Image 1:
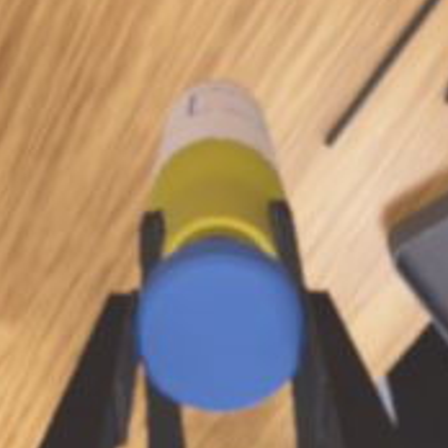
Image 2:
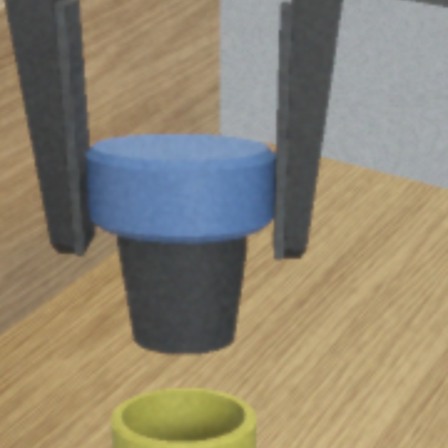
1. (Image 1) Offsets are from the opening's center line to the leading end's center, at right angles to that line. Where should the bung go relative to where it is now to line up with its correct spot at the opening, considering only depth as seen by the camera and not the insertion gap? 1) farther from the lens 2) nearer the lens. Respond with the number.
1
